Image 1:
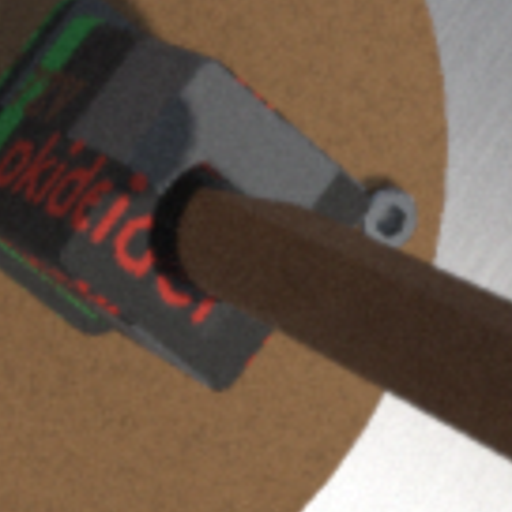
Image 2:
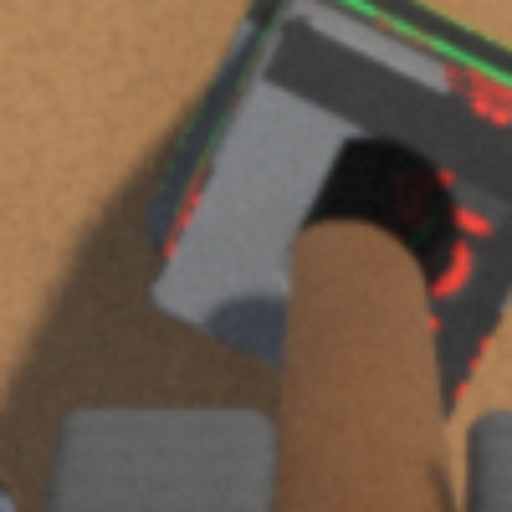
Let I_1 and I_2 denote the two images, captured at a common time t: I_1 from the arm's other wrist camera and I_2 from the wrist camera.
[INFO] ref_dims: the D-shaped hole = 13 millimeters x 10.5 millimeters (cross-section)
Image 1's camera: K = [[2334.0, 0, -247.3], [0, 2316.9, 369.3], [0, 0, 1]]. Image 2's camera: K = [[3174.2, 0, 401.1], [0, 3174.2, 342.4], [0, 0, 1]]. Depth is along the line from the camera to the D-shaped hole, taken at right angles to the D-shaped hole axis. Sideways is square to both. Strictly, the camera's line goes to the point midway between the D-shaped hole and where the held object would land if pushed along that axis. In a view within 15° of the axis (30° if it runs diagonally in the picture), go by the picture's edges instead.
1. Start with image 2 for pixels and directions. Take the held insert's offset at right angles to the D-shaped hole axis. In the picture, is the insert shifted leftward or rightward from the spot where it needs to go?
It's shifted leftward.

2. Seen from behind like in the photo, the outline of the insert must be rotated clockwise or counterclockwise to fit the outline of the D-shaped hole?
clockwise

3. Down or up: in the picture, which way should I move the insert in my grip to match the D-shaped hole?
up
